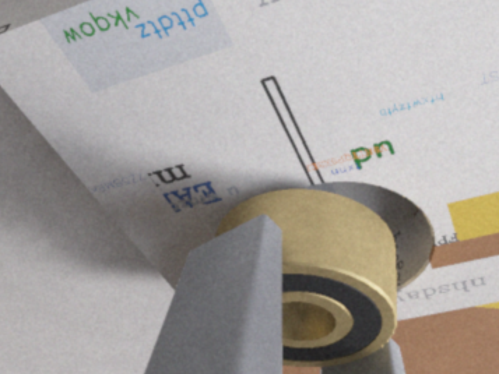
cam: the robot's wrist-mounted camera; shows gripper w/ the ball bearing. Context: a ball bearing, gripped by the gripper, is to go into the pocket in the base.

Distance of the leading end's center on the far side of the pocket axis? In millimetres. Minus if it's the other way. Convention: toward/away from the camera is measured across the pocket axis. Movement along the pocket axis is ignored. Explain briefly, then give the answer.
Leading end at [304, 251], pocket at [342, 249]
Gap along the axis ≈ 1.0 mm
Pushed straight in, it lands at [304, 246]
Its miss has a component of 3.0 px nearer to the camera
Scale that way ≈ 4.44 px/mm
Offset = 3.0 / 4.44 = 0.7 mm
So: -0.7

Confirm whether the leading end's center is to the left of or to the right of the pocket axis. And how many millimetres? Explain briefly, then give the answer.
Leading end at [304, 251], pocket at [342, 249]
Gap along the axis ≈ 1.0 mm
Pushed straight in, it lands at [304, 246]
Its miss has a component of 37.2 px to the left
Scale that way ≈ 6.71 px/mm
Offset = 37.2 / 6.71 = 5.5 mm
So: 5.5 mm left

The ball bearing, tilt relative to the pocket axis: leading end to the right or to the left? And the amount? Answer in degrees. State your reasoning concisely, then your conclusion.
Leading end at [304, 251]
10 mm back along its center line: [300, 307]
If it were straight, that would be at [303, 305]
The difference has a component of 2.8 px to the left
At about 7.23 px/mm, that's 2.8 / 7.23 = 0.4 mm
Its tail end leans asin(0.4 / 10) = 2° that way, so its leading end points to the right
So: 2° right

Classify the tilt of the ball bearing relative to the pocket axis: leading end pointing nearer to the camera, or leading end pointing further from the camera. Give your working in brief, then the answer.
If it were straight, the ball bearing would be seen about 49° from end-on
It's seen about 52° from end-on
Its tail end leans 52 - 49 = 3° further from the camera, so its leading end points nearer to the camera
So: Nearer
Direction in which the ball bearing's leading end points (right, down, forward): [0.06, -0.80, 0.60]
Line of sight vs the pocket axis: 49°
